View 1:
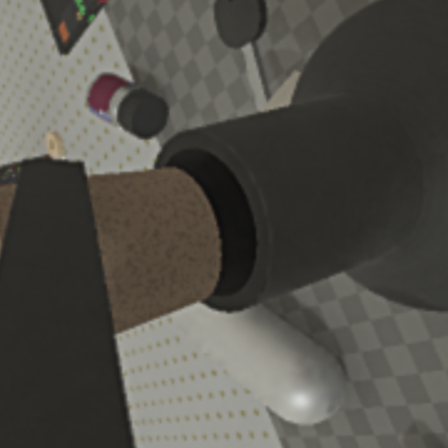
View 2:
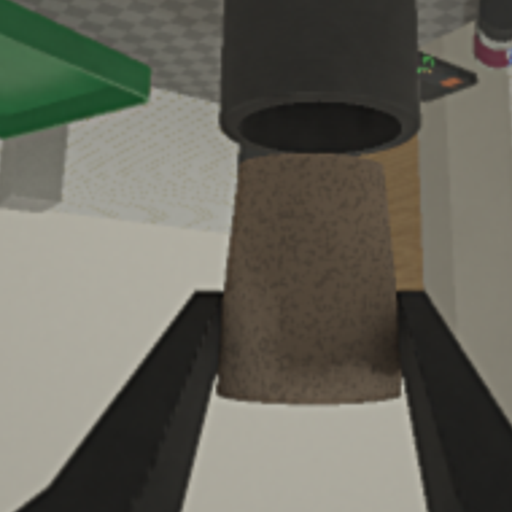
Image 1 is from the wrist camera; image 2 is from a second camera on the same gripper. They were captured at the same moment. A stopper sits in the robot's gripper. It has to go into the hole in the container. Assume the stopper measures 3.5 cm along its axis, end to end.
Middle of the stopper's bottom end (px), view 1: [179, 235]
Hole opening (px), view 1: [202, 223]
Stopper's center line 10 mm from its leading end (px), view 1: [128, 247]
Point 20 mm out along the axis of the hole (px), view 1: [108, 252]
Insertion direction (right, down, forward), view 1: [0.88, -0.26, 0.39]
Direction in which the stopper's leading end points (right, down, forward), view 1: [0.92, -0.21, 0.33]
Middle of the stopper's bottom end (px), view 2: [311, 168]
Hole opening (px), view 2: [320, 130]
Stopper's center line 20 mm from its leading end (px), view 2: [310, 292]
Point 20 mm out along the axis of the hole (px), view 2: [319, 247]
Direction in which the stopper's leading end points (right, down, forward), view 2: [0.01, -0.98, 0.20]
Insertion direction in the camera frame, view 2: [0.00, -0.96, 0.28]
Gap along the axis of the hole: 7 mm
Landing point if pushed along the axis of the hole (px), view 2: [311, 125]
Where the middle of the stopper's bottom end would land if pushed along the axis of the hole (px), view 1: [213, 225]
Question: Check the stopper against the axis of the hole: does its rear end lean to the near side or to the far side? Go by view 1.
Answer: Far side
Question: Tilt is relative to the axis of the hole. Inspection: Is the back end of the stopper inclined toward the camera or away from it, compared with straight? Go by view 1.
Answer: The back end is inclined 3° away from the camera.
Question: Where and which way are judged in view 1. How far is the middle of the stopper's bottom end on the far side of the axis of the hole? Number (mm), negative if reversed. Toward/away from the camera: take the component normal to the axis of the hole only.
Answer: -3
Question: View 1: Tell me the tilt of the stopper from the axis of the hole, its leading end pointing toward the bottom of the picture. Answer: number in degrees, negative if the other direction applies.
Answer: 4
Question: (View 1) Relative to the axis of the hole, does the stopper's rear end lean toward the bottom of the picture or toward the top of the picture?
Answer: Up
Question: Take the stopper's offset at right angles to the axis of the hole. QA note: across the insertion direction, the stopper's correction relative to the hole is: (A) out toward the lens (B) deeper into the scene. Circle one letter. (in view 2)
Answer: B
